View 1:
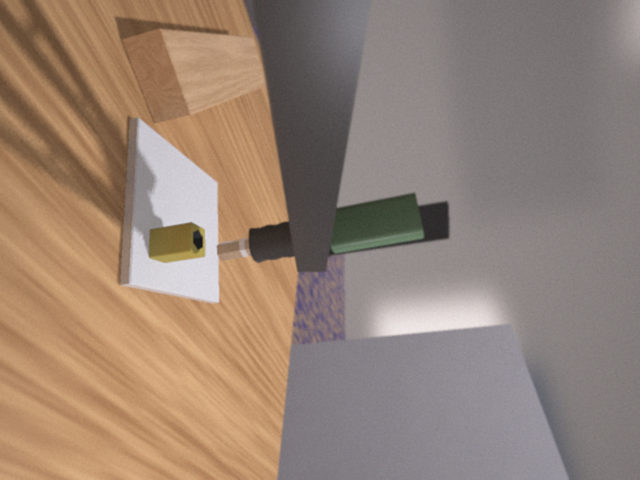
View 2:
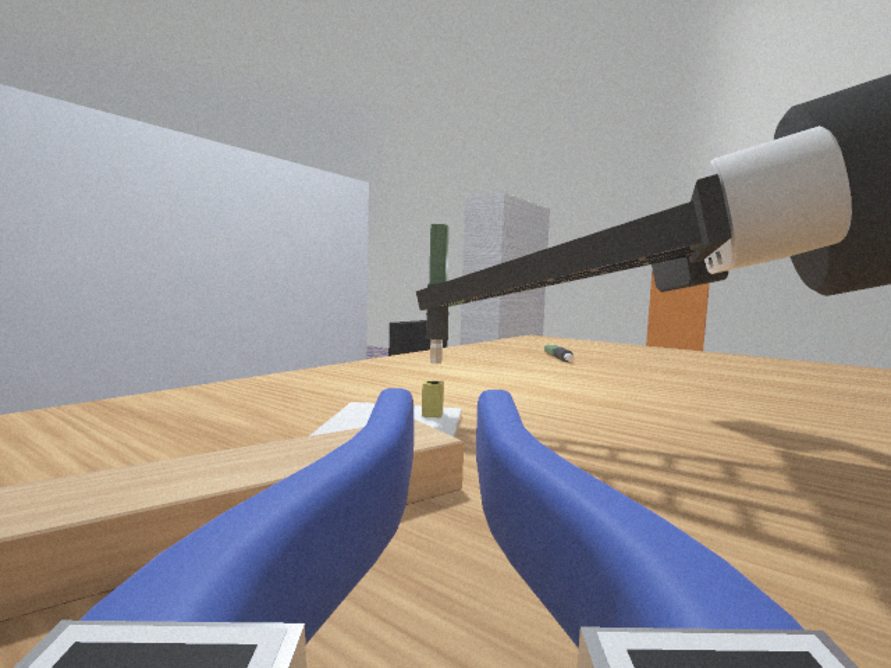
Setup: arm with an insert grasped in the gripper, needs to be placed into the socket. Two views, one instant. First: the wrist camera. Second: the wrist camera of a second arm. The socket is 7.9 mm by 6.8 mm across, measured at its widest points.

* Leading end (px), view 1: (220, 251)
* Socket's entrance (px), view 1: (198, 239)
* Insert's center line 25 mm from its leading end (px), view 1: (288, 239)
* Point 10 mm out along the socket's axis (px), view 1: (223, 235)
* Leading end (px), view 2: (436, 363)
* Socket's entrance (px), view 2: (433, 382)
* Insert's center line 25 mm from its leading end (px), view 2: (437, 314)
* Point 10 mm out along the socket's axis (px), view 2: (434, 362)
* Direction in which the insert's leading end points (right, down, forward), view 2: [-0.03, 0.99, 0.14]
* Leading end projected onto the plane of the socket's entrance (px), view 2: (435, 380)
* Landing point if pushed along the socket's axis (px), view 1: (197, 255)
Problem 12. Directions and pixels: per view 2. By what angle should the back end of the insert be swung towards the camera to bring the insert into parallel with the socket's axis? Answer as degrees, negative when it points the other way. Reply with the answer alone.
-1.6
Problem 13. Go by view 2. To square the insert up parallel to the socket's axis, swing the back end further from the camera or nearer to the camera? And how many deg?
1.6° further
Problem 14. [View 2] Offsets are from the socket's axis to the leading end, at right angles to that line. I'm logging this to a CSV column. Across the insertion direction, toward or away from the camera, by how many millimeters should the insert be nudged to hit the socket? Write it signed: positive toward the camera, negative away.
6
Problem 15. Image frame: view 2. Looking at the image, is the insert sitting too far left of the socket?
No
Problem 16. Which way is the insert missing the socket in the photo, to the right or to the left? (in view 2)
It's missing it to the right.
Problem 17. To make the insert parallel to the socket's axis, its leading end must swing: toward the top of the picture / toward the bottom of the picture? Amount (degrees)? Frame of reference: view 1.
1.5° up
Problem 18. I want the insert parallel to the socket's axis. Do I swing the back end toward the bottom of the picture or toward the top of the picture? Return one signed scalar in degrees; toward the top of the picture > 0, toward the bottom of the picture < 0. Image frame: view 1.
-1.5
